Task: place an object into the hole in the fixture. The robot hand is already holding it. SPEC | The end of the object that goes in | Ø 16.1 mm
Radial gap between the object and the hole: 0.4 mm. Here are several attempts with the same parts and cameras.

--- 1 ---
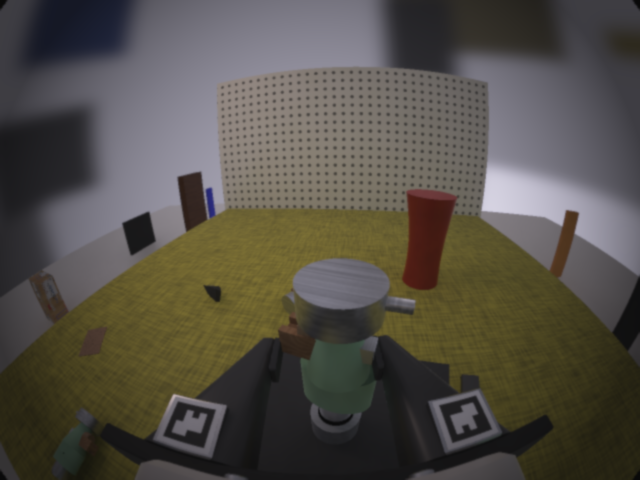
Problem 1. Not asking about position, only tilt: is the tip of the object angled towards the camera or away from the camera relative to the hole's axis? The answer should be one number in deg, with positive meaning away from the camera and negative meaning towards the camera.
0
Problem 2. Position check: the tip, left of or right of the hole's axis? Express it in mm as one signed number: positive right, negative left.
0
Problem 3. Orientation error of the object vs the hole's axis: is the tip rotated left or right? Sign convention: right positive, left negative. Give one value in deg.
0
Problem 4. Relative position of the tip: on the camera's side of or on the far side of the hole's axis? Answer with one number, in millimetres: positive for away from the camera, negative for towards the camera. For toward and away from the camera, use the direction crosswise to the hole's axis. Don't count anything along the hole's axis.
0
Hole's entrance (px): (336, 411)
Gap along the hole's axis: 0 mm

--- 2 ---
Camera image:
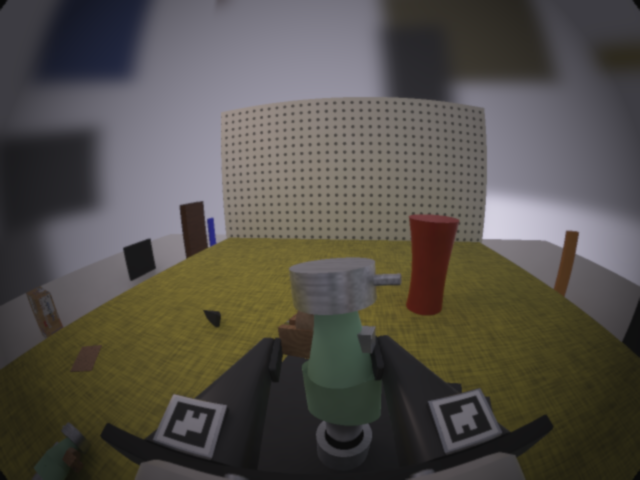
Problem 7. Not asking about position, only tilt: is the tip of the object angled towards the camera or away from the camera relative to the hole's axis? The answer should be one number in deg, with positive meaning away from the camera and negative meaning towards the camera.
-10
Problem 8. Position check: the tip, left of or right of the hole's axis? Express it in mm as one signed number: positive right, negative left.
0
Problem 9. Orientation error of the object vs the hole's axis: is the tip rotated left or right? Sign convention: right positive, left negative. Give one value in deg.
6
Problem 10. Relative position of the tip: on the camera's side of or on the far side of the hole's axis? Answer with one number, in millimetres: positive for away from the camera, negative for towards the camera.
0
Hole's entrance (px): (344, 434)
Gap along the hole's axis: 1 mm

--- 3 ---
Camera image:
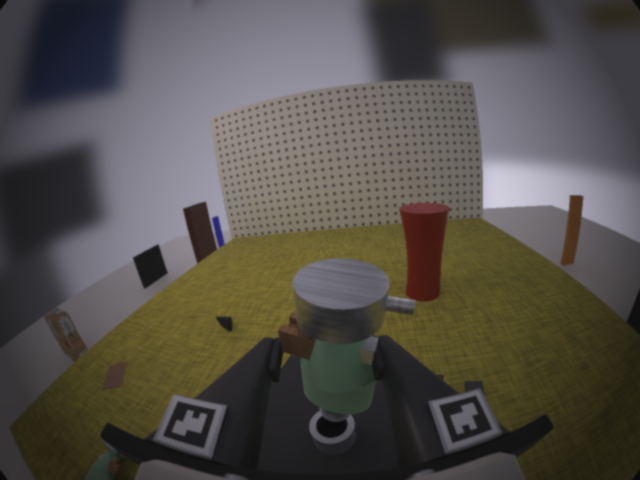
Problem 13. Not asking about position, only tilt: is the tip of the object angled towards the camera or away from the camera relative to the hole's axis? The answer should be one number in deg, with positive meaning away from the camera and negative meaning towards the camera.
5
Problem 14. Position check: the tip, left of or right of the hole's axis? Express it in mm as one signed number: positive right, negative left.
4
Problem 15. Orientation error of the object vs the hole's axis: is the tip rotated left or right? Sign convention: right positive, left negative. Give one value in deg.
-6
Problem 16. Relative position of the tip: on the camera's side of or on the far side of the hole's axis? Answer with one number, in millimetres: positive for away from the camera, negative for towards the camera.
-3
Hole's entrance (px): (331, 424)
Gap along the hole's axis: 20 mm

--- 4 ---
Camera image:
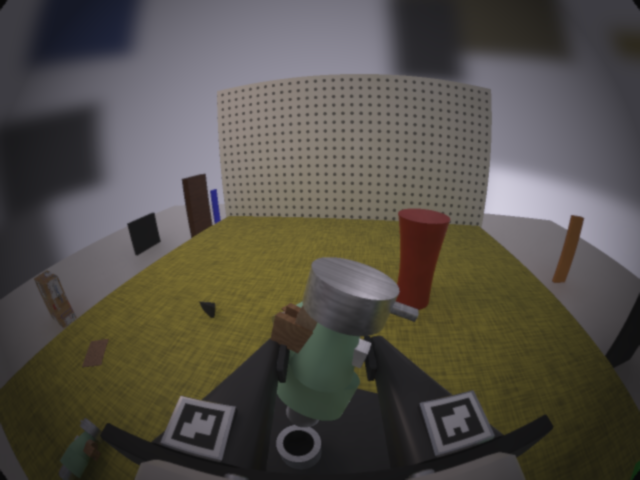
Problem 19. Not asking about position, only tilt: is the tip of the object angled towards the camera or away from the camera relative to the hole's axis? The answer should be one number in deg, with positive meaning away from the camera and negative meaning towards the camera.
-3
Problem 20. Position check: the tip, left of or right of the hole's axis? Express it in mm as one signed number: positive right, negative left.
5
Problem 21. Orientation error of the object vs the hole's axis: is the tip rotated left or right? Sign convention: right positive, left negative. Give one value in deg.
-17
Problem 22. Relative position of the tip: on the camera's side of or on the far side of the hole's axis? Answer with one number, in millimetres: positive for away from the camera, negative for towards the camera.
2
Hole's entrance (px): (298, 442)
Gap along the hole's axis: 31 mm

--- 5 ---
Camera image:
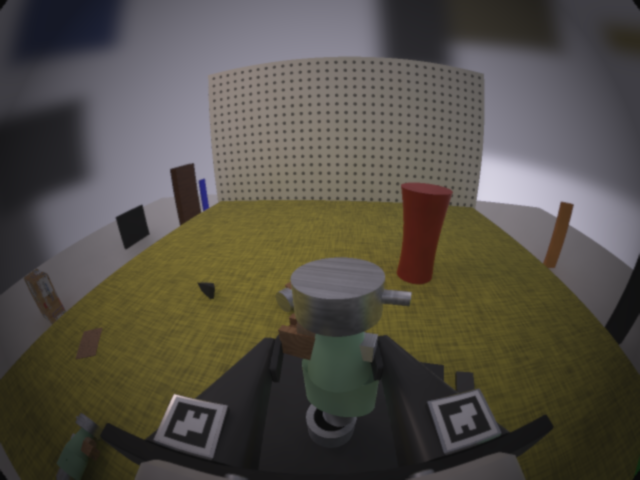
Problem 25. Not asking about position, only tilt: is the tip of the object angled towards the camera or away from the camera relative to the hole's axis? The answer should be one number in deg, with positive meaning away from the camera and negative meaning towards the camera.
-7
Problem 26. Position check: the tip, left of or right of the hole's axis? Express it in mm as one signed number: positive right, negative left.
4
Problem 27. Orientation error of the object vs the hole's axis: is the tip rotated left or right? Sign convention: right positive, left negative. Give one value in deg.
3
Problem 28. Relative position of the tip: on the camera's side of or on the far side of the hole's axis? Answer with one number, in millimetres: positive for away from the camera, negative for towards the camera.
-2
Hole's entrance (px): (331, 416)
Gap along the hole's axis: 4 mm

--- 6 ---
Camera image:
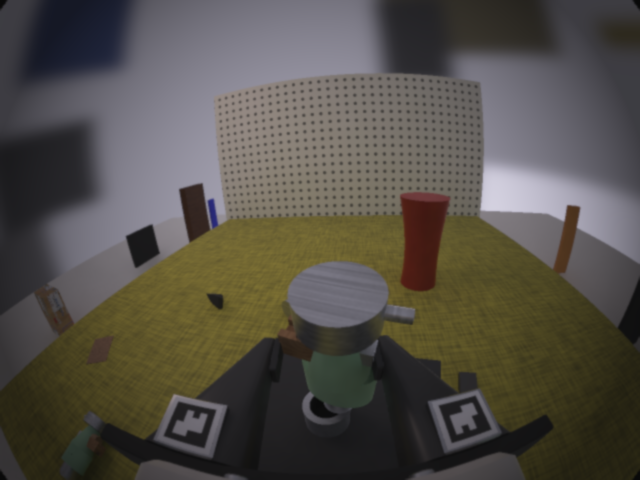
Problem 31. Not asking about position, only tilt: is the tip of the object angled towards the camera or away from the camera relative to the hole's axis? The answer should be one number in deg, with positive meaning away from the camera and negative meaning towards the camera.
9
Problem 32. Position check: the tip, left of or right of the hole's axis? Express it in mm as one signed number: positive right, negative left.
7
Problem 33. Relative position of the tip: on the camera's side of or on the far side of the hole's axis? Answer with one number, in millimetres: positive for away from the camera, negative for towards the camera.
-1
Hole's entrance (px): (326, 404)
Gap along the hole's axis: 3 mm
